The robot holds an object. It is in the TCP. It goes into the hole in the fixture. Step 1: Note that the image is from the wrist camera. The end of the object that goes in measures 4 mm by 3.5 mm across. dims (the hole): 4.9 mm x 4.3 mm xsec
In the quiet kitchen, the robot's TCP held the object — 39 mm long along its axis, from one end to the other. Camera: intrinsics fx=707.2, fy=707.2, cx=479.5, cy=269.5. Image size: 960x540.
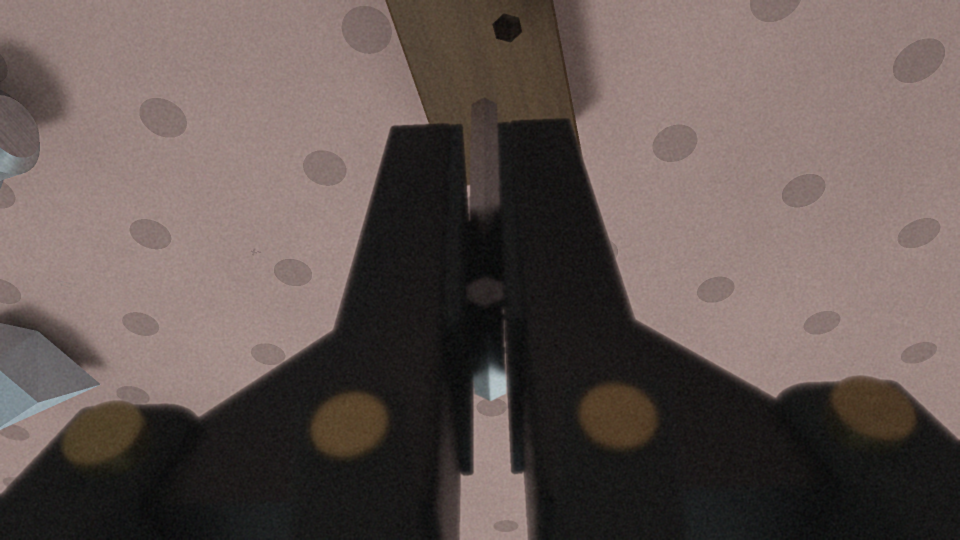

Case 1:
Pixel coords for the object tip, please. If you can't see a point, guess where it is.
(484, 109)

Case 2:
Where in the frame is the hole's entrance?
(507, 28)

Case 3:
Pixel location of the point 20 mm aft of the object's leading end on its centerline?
(485, 198)

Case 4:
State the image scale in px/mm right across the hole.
6.4

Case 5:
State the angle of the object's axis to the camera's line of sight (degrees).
31

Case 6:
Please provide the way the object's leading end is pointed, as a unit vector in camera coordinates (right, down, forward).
[0.00, -0.69, 0.73]

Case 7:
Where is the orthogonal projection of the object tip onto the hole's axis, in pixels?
(512, 93)

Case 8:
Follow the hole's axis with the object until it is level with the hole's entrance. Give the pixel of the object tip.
(483, 43)

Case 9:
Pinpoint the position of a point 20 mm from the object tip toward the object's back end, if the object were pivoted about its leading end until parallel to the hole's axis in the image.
(485, 198)

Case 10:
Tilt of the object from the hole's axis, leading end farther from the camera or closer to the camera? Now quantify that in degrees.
0°

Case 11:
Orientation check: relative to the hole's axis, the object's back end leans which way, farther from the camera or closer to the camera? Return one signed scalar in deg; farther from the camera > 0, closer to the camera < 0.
0

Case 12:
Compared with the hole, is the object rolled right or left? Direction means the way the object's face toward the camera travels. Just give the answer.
right

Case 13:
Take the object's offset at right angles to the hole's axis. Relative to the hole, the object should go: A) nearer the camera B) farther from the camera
A

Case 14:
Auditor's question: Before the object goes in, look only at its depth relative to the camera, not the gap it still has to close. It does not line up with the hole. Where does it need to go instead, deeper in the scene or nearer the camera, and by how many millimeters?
Nearer the camera, 2 mm
